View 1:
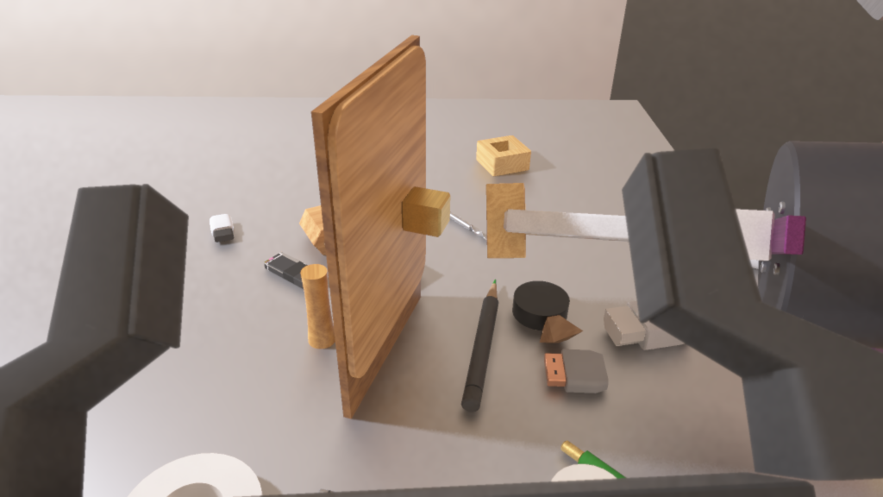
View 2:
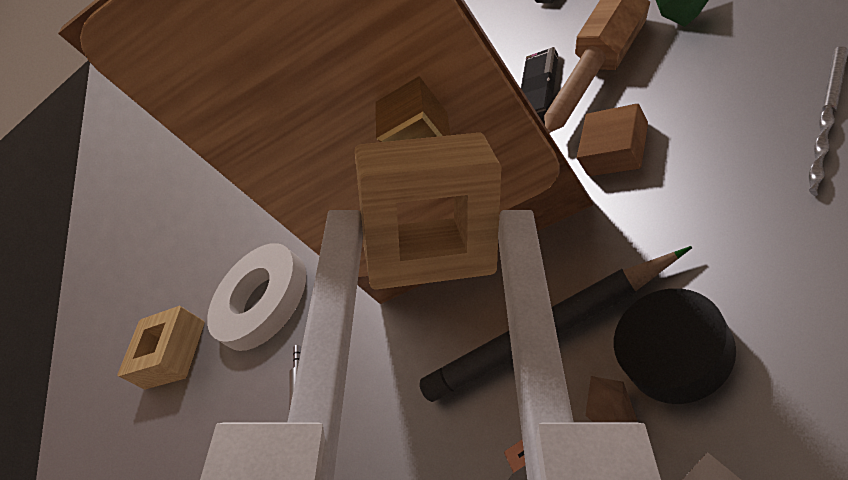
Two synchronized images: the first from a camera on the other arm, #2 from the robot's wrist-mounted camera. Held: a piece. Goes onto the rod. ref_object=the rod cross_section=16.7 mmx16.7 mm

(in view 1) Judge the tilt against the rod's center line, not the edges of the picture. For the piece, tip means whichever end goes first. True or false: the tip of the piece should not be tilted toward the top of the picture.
False

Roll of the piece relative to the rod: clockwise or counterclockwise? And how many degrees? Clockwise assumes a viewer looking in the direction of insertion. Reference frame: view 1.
32.7 degrees clockwise

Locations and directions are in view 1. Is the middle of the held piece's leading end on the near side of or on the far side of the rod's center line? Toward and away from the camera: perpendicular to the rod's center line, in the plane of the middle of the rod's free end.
Far side

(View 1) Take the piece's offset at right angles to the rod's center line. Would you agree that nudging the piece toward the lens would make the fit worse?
No

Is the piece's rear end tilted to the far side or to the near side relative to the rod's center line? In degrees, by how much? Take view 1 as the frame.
6.2 degrees to the far side

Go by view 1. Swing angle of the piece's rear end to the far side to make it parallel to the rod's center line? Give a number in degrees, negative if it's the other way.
-6.2

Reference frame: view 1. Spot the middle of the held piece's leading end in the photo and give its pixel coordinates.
(489, 222)

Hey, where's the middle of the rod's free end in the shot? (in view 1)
(445, 215)

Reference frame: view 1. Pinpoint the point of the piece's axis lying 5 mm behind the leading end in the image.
(499, 222)

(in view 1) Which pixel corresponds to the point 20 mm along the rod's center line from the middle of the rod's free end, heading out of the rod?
(484, 222)

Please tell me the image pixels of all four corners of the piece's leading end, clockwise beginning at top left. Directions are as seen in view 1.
(485, 183), (491, 189), (492, 256), (487, 258)

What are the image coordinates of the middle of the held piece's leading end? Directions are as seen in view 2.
(421, 194)

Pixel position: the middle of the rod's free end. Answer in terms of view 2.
(415, 145)

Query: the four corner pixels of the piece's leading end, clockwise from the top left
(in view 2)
(353, 144), (484, 131), (481, 238), (364, 252)

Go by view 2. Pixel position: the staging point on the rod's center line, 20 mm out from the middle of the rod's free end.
(419, 190)

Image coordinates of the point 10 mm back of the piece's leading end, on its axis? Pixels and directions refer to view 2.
(428, 213)

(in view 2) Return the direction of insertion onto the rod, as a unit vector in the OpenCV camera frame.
[-0.07, -0.72, 0.69]

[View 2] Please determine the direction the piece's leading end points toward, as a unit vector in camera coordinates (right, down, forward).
[-0.18, -0.56, 0.81]

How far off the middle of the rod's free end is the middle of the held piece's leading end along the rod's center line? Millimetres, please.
22.4 mm

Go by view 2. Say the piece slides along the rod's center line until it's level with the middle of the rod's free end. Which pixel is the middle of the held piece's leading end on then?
(417, 144)

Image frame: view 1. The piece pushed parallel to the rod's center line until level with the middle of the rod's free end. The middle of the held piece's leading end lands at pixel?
(446, 214)
